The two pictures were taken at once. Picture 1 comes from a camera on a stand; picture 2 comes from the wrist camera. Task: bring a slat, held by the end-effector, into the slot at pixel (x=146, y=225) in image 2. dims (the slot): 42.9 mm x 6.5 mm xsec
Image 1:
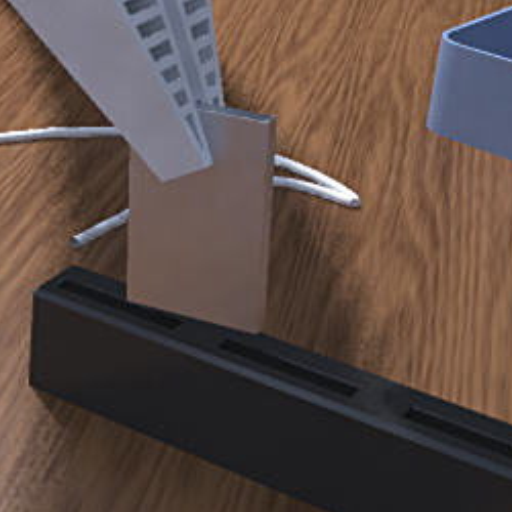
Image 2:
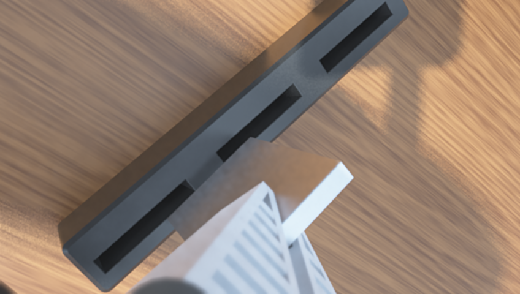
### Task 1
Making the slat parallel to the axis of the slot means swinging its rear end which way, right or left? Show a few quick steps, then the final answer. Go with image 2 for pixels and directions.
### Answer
Tip at [214, 182]
50 mm back along its center line: [267, 215]
If it were straight, that would be at [276, 208]
The difference has a component of 9.1 px left
At about 3.31 px/mm, that's 9.1 / 3.31 = 2.7 mm
Its rear end leans asin(2.7 / 50) = 3° that way, so its tip points right
Final answer: Right
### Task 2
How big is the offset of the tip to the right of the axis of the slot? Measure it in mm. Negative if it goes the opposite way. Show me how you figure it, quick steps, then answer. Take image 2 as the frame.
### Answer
Tip at [214, 182], slot at [146, 225]
Gap along the axis ≈ 7.8 mm
Pushed straight in, it lands at [207, 179]
Its miss has a component of 61.8 px right
Scale that way ≈ 2.65 px/mm
Offset = 61.8 / 2.65 = 23.3 mm
Final answer: +23.3
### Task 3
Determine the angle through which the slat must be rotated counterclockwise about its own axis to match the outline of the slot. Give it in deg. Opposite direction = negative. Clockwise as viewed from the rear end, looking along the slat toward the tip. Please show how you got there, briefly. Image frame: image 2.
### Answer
Across its tip, its midline runs from [172, 224] to [255, 142]
Matched to the slot, that would run from [169, 221] to [257, 145]
So it's rolled about 4° counterclockwise
Final answer: -4
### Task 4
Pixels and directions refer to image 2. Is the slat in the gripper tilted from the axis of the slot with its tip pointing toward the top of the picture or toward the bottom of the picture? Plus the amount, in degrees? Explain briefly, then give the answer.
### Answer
Tip at [214, 182]
50 mm back along its center line: [267, 215]
If it were straight, that would be at [276, 208]
The difference has a component of 6.6 px toward the bottom of the picture
At about 3.61 px/mm, that's 6.6 / 3.61 = 1.8 mm
Its rear end leans asin(1.8 / 50) = 2° that way, so its tip points toward the top of the picture
Final answer: Up, 2 degrees
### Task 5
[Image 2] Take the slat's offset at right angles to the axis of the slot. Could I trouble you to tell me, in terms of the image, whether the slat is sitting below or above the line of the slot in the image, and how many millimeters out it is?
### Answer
Above, 15.2 mm
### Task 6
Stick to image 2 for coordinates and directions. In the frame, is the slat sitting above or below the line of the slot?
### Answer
Above
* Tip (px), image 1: [194, 313]
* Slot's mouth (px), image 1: [118, 303]
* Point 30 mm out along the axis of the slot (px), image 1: [125, 216]
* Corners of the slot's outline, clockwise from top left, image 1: [55, 285], [66, 278], [183, 321], [172, 329]
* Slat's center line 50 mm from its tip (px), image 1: [200, 156]
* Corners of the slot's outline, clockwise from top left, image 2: [93, 261], [185, 179], [196, 191], [105, 273]
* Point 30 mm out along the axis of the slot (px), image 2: [167, 246]
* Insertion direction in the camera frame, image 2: [-0.42, -0.07, 0.90]
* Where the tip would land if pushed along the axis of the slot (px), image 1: [191, 336]
